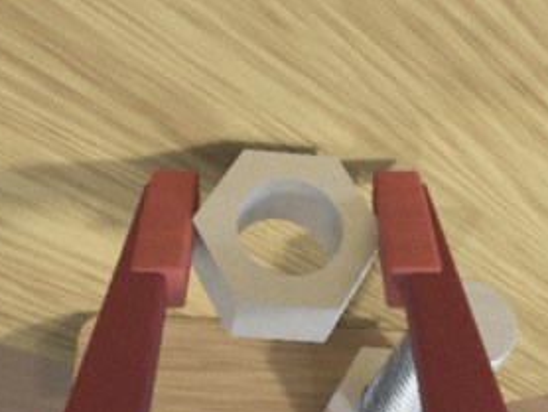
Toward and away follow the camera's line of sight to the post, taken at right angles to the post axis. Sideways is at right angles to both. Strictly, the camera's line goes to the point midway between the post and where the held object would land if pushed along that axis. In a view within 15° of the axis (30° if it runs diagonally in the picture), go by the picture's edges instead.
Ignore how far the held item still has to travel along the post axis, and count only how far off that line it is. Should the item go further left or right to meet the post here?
right

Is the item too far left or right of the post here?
left

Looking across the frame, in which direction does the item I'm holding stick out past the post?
To the left.
